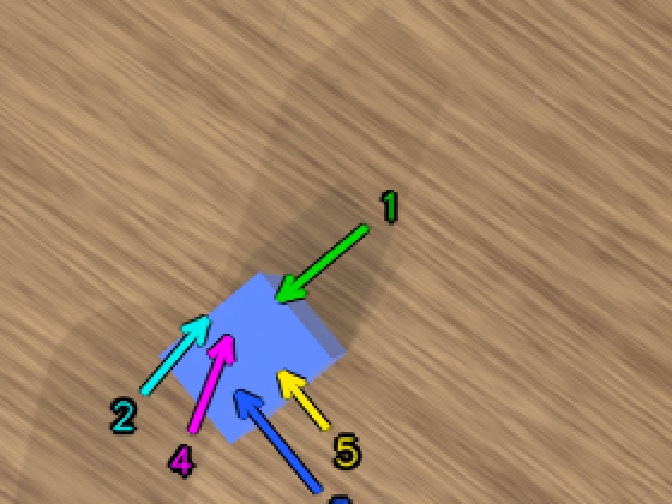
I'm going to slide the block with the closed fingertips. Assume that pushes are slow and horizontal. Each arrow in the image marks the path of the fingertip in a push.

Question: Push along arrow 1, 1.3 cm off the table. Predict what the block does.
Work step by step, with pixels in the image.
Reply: The push goes from (364, 228) to (281, 297).
In the image, it goes mostly left.
The center of mass is at (259, 353). Projected to the push's height, it's at (267, 352).
The push's line passes above the center of mass.
Pushing left, above the center of mass, turns it counterclockwise.
Answer: It slides, and turns counterclockwise by about 15° (seen from above).
